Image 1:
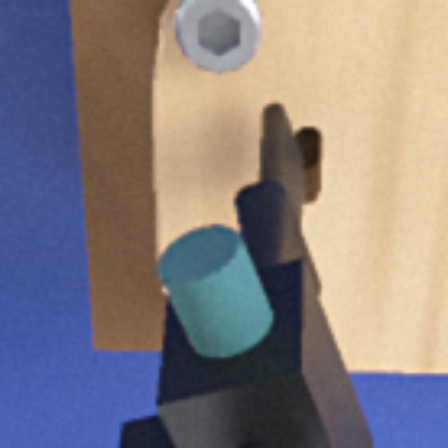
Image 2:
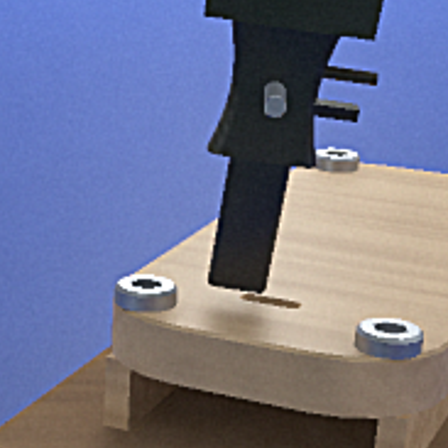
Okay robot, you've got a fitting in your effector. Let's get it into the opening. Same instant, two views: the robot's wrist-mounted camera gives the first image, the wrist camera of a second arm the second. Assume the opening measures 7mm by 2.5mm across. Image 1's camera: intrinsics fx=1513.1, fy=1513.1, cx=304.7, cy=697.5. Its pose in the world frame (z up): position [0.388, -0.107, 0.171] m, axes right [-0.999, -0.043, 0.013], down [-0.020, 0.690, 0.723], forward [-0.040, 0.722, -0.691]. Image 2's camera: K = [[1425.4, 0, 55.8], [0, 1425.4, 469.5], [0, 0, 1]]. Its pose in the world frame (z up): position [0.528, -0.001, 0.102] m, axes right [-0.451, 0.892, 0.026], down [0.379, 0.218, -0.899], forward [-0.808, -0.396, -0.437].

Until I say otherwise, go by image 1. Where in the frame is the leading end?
[283, 136]

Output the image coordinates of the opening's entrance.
[307, 165]

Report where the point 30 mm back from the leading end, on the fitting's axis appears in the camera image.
[274, 379]

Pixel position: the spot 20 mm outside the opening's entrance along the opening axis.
[310, 293]

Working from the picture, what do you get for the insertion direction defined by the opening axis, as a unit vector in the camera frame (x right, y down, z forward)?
[-0.01, -0.72, 0.69]

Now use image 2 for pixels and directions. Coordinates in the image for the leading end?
[236, 286]

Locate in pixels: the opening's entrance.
[270, 301]

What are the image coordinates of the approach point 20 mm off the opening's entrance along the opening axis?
[288, 118]

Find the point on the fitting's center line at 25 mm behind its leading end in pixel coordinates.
[280, 57]

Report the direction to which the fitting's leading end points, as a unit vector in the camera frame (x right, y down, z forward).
[-0.12, 0.86, 0.49]

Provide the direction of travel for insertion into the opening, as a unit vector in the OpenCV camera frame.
[-0.03, 0.90, 0.44]

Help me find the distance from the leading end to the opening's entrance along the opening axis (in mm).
1.7 mm

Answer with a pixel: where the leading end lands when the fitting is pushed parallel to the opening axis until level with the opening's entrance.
[234, 301]

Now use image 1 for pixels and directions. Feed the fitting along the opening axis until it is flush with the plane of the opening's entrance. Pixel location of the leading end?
[283, 126]

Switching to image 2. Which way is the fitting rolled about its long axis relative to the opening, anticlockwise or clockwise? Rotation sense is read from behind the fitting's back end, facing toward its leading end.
Anticlockwise

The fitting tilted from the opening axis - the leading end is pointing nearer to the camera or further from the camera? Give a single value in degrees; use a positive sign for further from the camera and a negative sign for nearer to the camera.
3.0

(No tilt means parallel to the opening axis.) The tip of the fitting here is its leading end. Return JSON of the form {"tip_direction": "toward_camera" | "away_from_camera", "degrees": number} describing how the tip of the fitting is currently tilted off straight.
{"tip_direction": "away_from_camera", "degrees": 3.0}

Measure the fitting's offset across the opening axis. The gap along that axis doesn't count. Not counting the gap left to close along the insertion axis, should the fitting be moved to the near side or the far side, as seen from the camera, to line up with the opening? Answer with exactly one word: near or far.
far

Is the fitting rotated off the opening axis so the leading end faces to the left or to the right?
Left

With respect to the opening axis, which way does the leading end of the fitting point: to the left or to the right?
Left

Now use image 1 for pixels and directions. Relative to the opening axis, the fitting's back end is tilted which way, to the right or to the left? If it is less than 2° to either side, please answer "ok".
ok

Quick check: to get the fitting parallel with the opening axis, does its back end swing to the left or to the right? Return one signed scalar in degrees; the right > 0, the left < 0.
1.5
